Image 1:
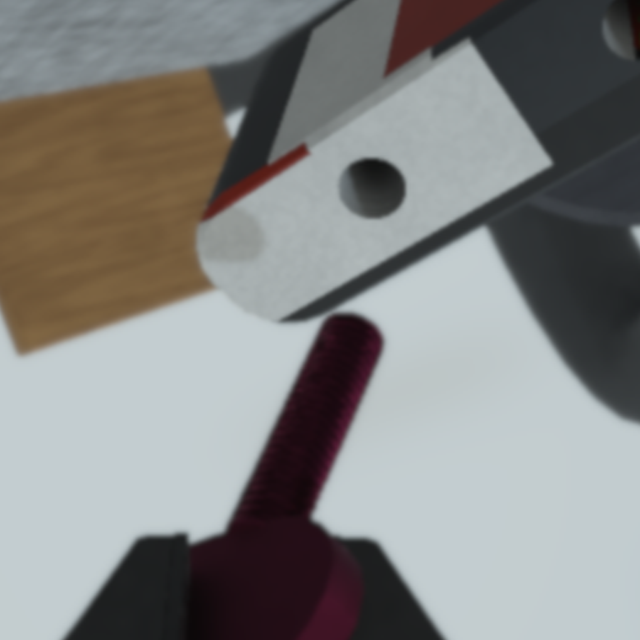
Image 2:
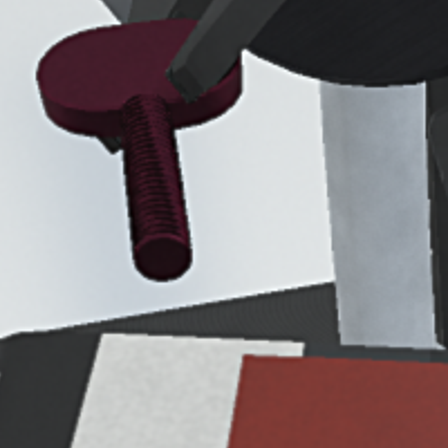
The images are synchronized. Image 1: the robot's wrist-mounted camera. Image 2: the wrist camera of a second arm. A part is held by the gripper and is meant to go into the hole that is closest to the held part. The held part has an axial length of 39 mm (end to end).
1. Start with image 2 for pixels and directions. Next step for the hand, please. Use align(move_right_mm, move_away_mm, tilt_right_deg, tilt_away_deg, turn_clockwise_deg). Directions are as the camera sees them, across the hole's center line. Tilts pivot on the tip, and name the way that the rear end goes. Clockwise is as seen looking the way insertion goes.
align(5.5, 4.0, 14, -4, 0)
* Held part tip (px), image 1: (353, 335)
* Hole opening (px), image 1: (372, 188)
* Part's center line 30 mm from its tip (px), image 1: (226, 618)
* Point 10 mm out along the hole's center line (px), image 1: (360, 247)
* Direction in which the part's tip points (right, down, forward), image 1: [0.35, -0.74, 0.57]
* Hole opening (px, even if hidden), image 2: (191, 401)
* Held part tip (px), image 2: (163, 260)
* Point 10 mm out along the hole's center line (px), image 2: (206, 325)
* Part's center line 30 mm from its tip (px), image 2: (141, 80)
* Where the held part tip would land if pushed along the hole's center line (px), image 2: (139, 358)
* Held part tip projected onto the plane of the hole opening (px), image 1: (368, 253)
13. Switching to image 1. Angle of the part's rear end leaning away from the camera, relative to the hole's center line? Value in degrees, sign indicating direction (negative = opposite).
10
